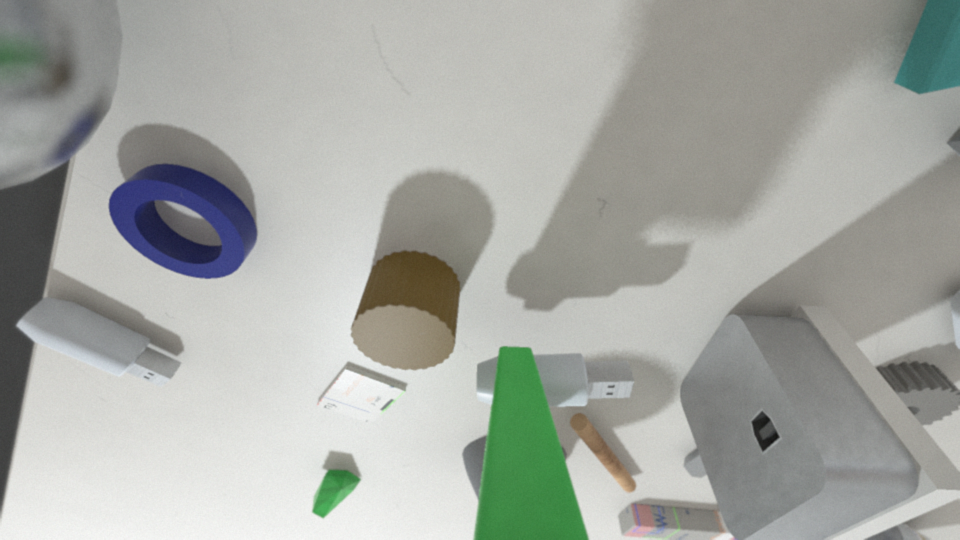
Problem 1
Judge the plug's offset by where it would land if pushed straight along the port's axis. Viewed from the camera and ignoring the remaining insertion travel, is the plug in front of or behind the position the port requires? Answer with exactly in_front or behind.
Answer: behind
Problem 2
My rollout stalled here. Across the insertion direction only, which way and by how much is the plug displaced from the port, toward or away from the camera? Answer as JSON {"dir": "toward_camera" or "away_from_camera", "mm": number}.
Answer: {"dir": "away_from_camera", "mm": 3.9}
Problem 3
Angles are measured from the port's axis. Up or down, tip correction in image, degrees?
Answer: Down 4°
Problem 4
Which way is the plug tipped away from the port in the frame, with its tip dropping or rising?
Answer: rising
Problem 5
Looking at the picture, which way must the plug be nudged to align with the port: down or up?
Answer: Down
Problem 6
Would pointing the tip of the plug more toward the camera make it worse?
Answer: Yes
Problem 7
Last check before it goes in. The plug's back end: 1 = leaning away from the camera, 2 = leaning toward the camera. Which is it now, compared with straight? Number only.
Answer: 1
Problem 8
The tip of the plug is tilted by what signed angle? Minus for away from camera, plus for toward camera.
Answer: +7°
